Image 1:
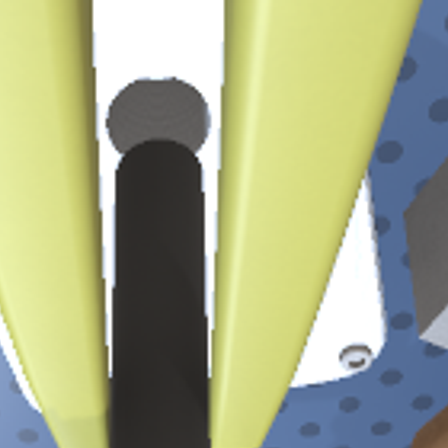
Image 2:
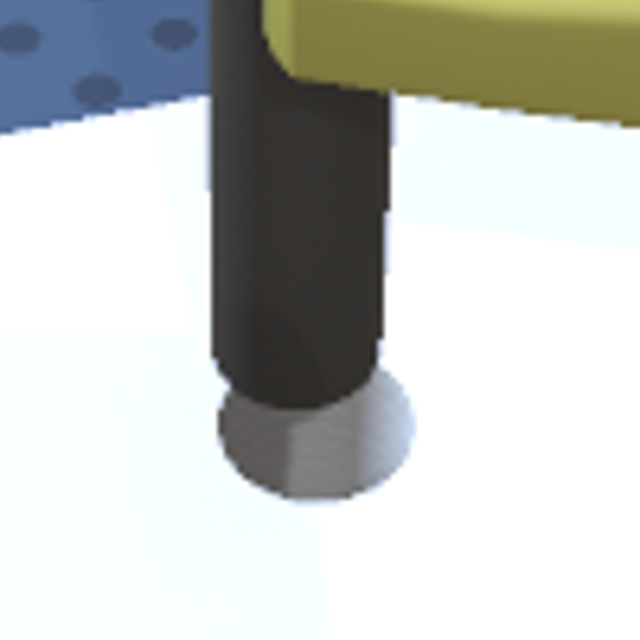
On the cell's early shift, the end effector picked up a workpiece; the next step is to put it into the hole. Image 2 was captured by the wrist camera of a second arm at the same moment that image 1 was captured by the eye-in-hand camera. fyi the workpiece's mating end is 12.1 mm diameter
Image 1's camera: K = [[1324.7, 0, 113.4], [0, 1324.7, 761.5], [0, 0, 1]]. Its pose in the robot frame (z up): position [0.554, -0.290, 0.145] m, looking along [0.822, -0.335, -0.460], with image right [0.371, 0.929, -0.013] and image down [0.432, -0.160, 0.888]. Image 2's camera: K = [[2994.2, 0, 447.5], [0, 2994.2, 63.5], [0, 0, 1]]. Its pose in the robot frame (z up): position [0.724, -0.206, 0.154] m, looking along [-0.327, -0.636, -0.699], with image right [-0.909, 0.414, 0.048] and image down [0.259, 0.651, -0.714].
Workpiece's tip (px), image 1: x=159, y=177
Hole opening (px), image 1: x=158, y=123
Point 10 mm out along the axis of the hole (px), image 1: x=158, y=172
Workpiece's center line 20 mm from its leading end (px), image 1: x=159, y=283
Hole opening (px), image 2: x=316, y=423
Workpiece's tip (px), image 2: x=296, y=344
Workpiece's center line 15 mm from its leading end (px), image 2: x=299, y=199
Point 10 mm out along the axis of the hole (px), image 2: x=319, y=333
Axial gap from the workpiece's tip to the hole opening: 9.0 mm
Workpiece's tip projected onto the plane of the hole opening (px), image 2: x=295, y=424
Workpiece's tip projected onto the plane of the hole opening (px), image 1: x=158, y=133
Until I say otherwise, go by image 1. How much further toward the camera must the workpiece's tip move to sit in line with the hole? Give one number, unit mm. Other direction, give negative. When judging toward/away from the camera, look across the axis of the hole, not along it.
1.6
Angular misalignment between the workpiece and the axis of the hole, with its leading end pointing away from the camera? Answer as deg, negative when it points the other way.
0
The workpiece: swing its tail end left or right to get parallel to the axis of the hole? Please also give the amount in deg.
0°
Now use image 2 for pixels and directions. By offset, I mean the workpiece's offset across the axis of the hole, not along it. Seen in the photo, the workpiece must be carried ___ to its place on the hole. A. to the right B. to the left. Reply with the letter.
A
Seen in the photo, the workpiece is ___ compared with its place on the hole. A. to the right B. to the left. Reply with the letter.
B
